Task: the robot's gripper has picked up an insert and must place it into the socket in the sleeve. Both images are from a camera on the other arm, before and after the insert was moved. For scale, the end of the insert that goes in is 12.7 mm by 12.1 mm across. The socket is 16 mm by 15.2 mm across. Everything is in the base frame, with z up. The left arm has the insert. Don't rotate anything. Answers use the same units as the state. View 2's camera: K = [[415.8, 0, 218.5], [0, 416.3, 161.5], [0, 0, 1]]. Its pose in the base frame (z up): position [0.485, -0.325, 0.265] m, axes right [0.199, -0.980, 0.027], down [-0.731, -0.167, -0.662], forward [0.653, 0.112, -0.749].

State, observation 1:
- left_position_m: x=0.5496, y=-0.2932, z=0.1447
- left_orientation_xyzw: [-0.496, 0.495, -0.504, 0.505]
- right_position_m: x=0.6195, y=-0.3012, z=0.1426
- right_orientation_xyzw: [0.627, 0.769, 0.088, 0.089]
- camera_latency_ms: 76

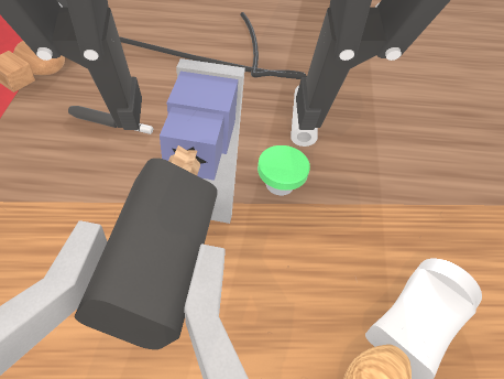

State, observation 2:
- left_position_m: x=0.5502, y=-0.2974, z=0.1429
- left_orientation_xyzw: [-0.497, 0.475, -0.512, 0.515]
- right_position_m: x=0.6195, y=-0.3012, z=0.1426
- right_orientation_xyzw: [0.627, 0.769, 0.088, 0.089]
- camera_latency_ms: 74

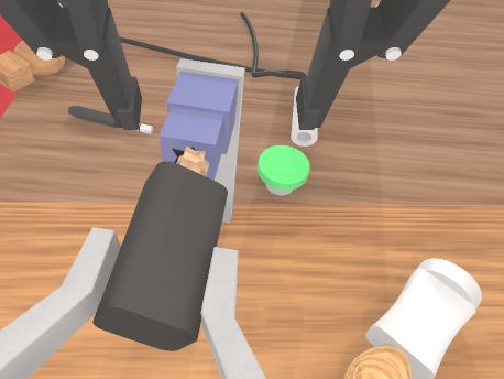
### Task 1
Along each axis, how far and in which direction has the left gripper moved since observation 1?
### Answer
x=0.0006, y=-0.0042, z=-0.0018

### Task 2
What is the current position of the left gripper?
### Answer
x=0.5502, y=-0.2974, z=0.1429

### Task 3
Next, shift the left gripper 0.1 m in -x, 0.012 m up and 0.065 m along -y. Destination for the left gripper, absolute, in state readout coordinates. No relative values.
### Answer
x=0.4502, y=-0.3624, z=0.1549
